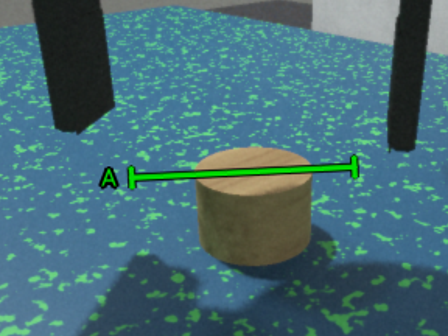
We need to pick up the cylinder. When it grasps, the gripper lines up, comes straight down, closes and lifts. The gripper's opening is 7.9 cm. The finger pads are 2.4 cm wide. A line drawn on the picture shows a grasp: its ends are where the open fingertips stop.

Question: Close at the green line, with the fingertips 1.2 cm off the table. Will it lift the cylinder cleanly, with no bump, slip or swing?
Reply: No.
